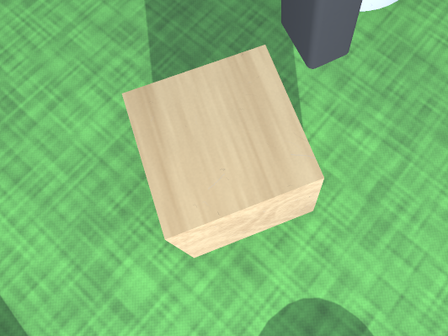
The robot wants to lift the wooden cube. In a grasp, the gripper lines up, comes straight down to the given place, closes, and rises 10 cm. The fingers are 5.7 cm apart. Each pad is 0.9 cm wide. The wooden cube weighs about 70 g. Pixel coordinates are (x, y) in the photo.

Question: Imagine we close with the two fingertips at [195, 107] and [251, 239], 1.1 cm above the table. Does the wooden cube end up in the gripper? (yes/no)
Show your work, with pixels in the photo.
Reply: Way in: clear.
The fingers overlap it by 3.8 cm from their tips.
Width at the pads: 4.8 cm
Once gripped, the pads press on it head-on.
Weight: about 70 g
Center of mass: [227, 158], 0.4 cm horizontally from the middle of where it's gripped
The pads can hold that.
Answer: yes
